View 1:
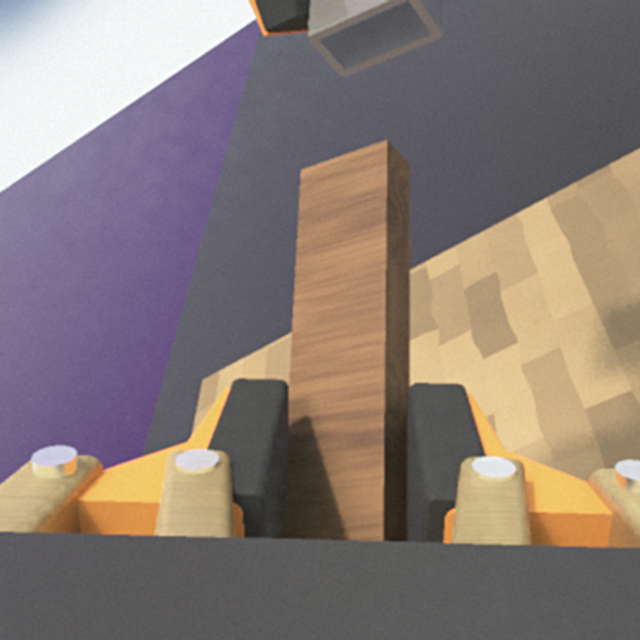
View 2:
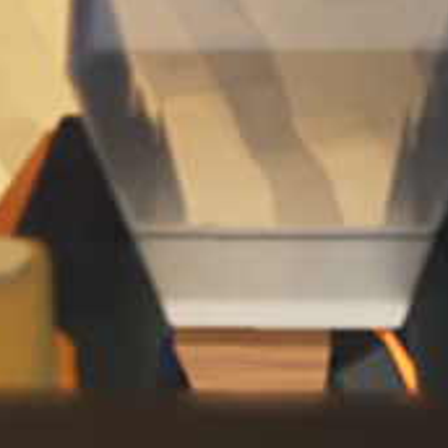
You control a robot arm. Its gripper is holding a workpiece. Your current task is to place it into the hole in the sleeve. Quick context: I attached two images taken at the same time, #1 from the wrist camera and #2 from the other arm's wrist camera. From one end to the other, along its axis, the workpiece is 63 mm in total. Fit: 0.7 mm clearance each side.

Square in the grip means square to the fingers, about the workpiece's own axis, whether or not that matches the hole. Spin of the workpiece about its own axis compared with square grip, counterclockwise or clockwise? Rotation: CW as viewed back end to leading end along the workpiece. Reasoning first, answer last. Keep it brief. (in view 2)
Across its leading end, its midline runs from [175, 311] to [329, 312]
Square in the fingers, that would run from [186, 352] to [318, 272]
So it's rolled about 32° counterclockwise
=> counterclockwise

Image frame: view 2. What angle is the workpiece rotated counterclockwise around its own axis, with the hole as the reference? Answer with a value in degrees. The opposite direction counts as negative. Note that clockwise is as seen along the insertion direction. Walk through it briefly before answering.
Across its leading end, its midline runs from [175, 311] to [329, 312]
Matched to the hole, that would run from [175, 311] to [329, 312]
So it's rolled about 0°
=> 0
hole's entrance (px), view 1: [374, 37]
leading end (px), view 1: [354, 167]
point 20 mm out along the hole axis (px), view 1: [373, 135]
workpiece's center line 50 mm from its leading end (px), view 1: [346, 472]
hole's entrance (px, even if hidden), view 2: [285, 260]
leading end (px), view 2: [252, 312]
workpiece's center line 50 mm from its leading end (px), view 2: [262, 383]
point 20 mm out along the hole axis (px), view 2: [286, 305]
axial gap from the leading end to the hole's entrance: 24.7 mm
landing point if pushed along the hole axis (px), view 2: [245, 257]
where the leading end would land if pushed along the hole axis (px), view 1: [358, 45]
